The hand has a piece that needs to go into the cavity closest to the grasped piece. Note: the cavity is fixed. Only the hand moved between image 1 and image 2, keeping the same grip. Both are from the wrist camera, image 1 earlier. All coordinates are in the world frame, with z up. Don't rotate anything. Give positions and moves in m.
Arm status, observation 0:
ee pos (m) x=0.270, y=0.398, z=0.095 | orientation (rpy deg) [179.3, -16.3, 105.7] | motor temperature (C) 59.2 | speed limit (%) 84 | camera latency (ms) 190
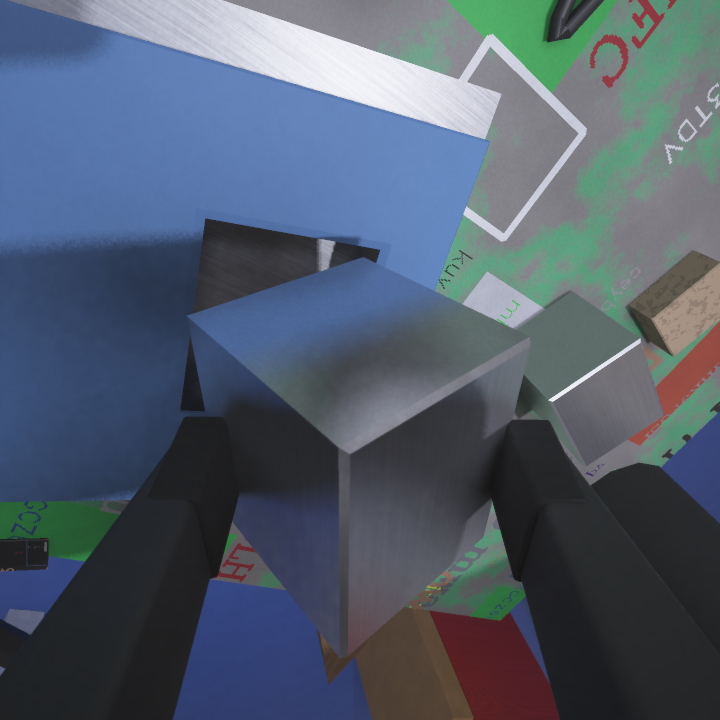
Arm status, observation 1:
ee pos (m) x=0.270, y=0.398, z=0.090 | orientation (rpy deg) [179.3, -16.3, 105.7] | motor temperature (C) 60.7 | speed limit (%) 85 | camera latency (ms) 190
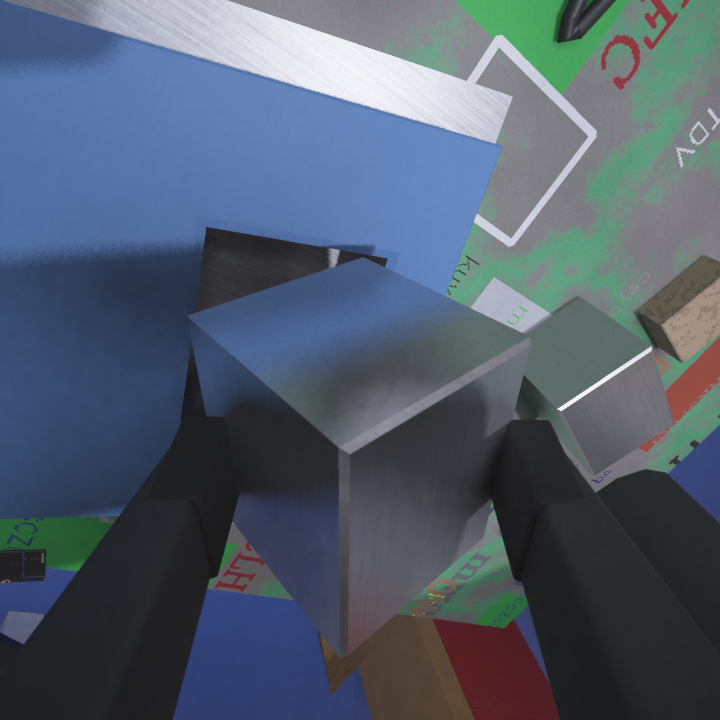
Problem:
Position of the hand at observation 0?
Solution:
x=0.270, y=0.398, z=0.095
